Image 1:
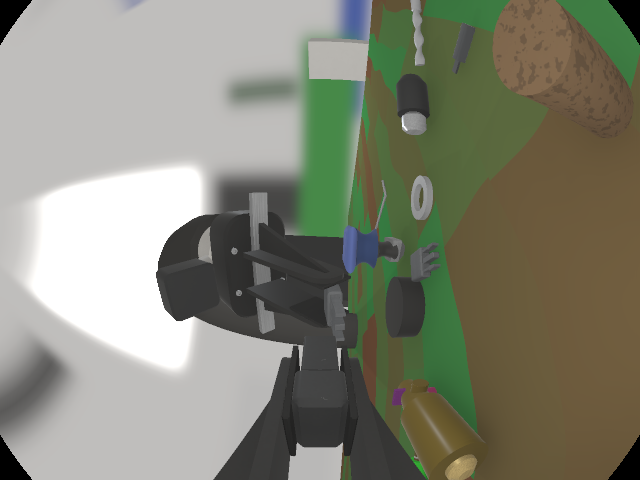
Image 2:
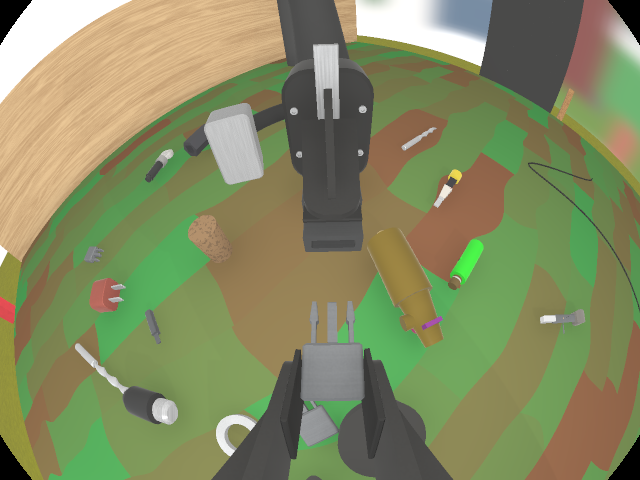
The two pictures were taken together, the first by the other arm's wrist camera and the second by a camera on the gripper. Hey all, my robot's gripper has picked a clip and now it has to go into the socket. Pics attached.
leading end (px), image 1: (340,327)
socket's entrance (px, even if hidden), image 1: (320,360)
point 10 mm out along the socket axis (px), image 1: (320,344)
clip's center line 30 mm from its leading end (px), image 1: (331,299)
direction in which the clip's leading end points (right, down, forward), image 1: [0.08, 0.20, -0.98]
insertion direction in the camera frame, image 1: [0.00, 0.20, -0.98]
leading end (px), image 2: (332,303)
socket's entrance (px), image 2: (333,244)
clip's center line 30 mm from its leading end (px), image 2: (332,382)
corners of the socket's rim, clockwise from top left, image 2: (310,240), (355,239), (354,247), (311,248)
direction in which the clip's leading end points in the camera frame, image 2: [0.01, -0.77, 0.64]
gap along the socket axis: 21.4 mm
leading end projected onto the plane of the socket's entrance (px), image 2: (331,256)
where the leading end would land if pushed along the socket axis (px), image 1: (344,358)
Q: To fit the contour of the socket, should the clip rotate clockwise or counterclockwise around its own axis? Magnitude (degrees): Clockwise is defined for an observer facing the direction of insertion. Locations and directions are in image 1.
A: 0°
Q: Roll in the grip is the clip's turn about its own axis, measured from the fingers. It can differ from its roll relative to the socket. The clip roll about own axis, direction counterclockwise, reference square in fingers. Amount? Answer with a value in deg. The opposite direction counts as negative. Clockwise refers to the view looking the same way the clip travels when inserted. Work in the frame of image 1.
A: 0
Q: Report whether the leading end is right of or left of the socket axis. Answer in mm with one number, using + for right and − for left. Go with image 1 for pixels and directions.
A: 9.1
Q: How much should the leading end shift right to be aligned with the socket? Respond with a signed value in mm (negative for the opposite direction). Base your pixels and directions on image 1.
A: -9.1
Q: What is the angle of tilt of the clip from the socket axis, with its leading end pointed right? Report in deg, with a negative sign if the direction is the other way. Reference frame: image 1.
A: 5
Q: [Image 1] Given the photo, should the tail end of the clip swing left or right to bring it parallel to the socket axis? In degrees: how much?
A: right, 5°
